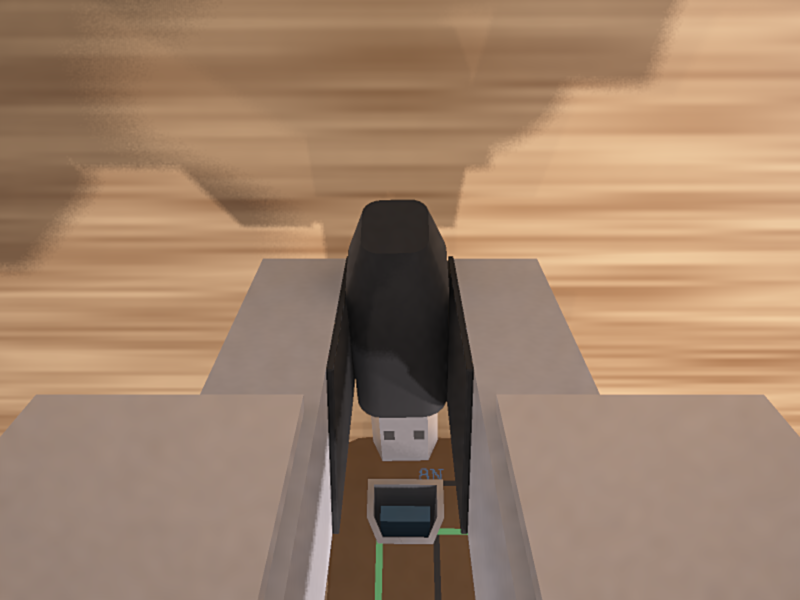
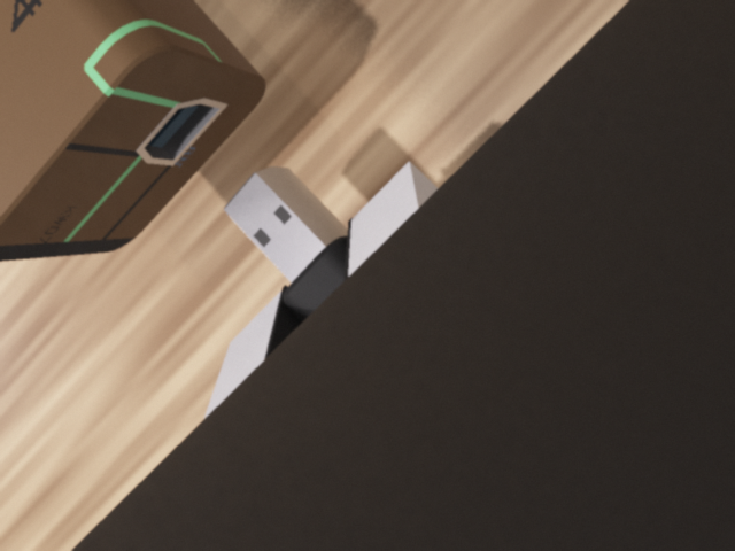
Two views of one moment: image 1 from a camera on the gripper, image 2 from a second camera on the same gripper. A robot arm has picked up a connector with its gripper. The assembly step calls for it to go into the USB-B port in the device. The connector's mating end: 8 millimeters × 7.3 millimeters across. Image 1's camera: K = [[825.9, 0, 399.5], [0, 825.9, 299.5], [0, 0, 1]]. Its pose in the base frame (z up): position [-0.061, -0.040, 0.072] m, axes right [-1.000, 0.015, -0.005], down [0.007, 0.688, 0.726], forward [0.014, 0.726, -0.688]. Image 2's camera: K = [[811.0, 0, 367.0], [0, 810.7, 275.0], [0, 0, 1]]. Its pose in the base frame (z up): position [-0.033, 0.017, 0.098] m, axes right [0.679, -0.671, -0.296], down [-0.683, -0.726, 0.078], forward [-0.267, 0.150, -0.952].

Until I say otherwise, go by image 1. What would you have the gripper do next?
Tilt the connector's tail end 2° to the right, pivoting on its tip. Move the connector 5.4 mm toward the viewer. Then guide it straight in.
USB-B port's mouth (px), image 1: (405, 510)
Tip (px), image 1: (405, 436)
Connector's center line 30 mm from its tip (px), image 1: (396, 265)
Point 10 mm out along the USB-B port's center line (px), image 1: (406, 468)
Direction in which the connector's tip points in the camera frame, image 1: [0.03, 0.69, 0.73]
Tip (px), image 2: (252, 190)
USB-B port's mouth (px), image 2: (179, 131)
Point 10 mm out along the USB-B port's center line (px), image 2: (236, 198)
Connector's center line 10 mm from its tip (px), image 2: (311, 252)
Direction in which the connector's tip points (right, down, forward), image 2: [-0.68, -0.71, 0.16]
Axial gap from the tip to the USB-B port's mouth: 8.9 mm
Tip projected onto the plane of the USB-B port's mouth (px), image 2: (204, 134)
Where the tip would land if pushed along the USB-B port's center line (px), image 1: (404, 474)
